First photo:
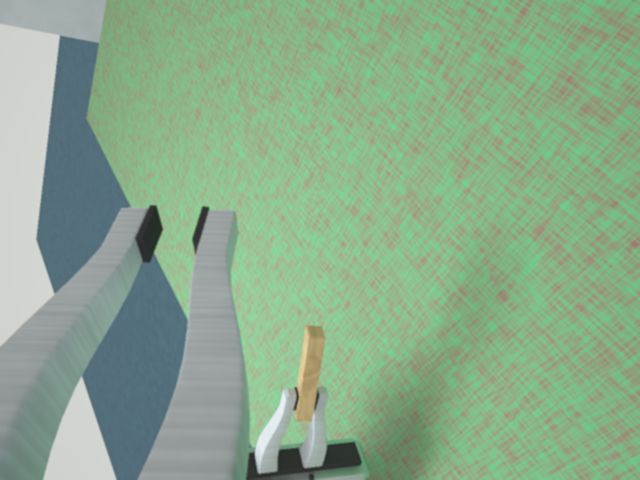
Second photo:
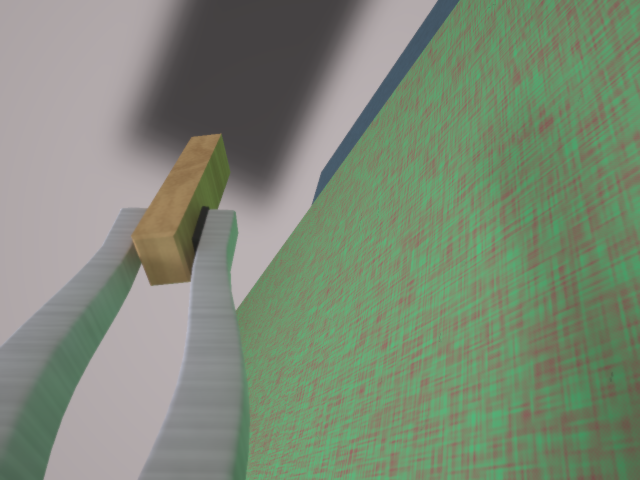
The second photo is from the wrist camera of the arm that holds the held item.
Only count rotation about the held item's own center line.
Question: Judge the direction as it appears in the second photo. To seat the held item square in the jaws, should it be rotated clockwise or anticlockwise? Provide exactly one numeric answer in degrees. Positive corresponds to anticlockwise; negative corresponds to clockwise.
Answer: -8
